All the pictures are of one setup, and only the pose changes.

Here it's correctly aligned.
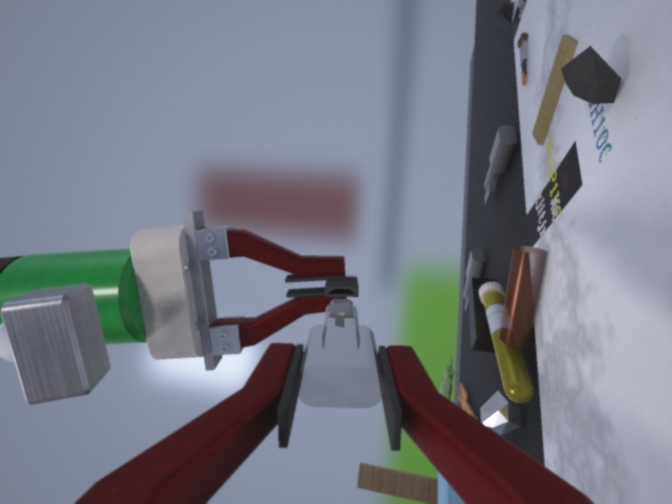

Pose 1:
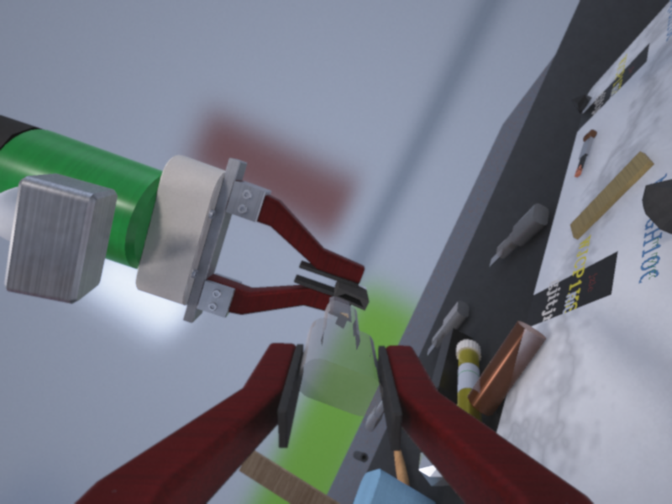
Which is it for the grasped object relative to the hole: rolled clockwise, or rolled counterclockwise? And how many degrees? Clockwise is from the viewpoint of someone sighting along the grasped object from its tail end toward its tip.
Counterclockwise, 2°
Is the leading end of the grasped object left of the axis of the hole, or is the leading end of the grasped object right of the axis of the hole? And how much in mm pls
Left, 5.6 mm
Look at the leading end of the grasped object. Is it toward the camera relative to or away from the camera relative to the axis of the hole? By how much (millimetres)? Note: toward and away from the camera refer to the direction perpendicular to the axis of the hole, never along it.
Toward, 3.1 mm

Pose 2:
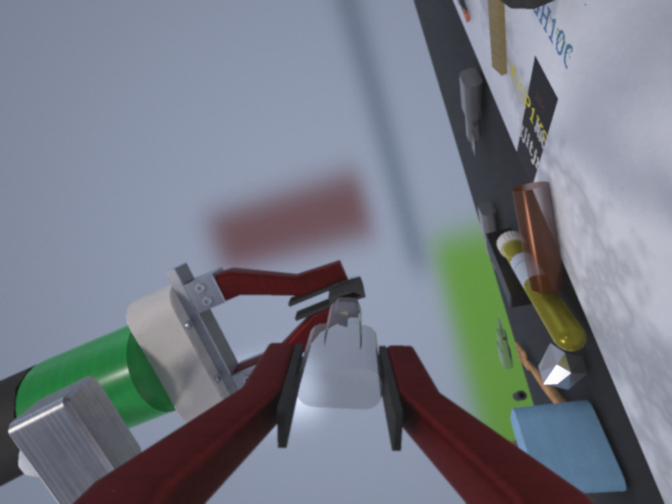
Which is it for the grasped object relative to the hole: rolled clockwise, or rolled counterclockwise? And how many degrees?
Clockwise, 20°
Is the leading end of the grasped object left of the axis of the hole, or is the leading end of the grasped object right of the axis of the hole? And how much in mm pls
0.0 mm
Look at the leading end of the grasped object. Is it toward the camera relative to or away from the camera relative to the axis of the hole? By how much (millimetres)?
0.0 mm

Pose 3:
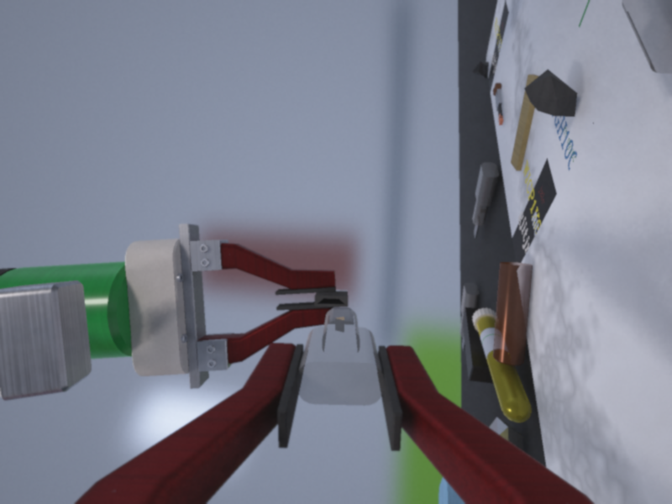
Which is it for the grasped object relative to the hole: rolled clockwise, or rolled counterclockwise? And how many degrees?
0°
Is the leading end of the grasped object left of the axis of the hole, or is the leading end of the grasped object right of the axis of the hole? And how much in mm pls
Right, 5.7 mm
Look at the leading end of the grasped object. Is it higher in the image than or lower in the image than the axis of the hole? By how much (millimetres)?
Lower, 1.3 mm

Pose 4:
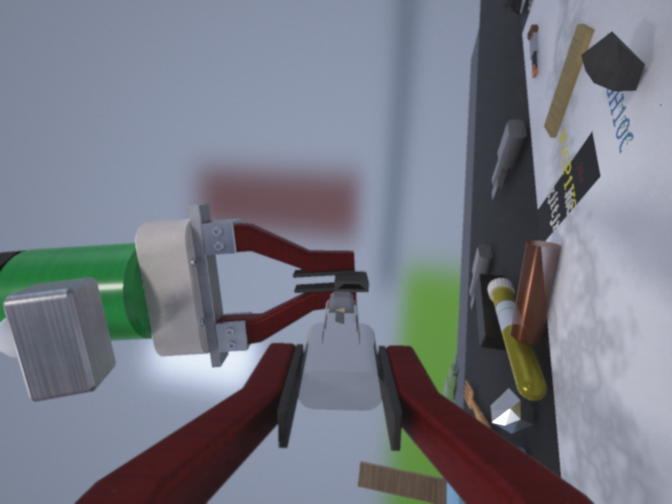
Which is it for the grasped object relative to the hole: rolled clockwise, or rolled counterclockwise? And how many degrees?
0°
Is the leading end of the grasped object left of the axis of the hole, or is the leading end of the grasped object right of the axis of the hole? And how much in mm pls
Left, 5.1 mm

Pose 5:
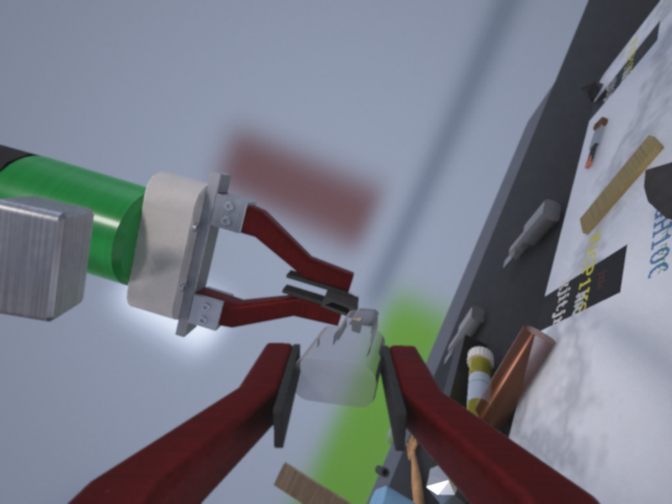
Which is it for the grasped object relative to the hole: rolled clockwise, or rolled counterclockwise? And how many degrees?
Counterclockwise, 20°
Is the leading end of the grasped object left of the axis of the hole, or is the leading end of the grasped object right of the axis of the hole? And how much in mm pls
Right, 14.4 mm
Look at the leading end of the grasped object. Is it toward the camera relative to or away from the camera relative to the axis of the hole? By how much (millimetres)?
Toward, 1.7 mm

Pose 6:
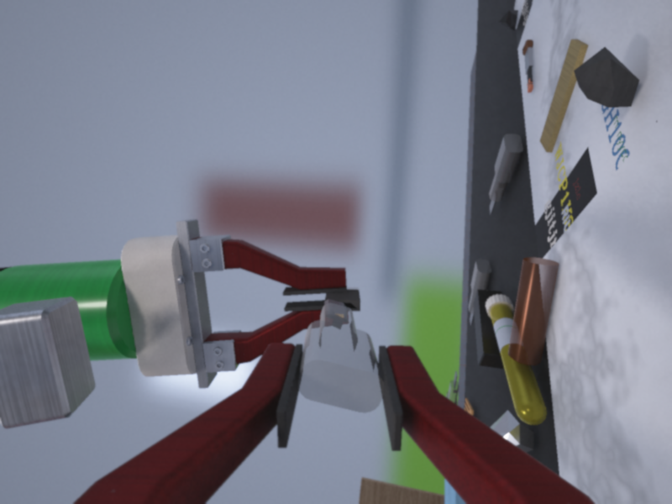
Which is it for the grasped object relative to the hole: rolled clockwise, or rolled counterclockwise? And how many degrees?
Clockwise, 15°
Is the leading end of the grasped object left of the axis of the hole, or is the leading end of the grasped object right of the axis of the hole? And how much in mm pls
Left, 3.5 mm
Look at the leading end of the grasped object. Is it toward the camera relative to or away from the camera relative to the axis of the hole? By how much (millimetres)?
Toward, 2.5 mm

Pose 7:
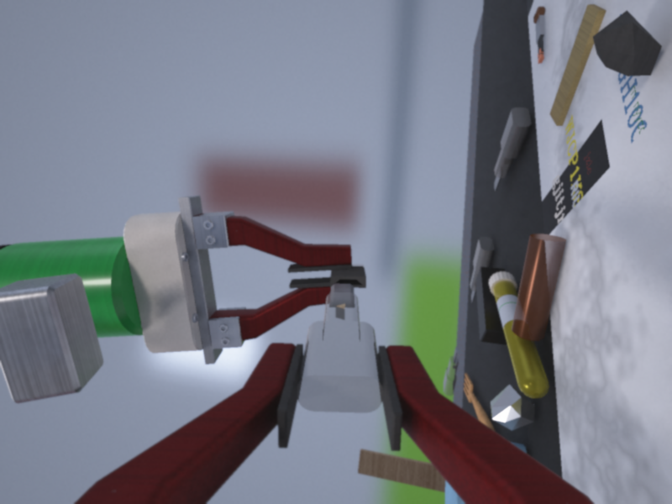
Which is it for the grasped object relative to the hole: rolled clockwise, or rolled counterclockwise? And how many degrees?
0°
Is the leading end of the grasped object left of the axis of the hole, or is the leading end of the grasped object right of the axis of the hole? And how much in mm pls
Left, 2.9 mm
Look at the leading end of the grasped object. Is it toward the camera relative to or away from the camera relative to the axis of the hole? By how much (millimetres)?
Toward, 0.2 mm
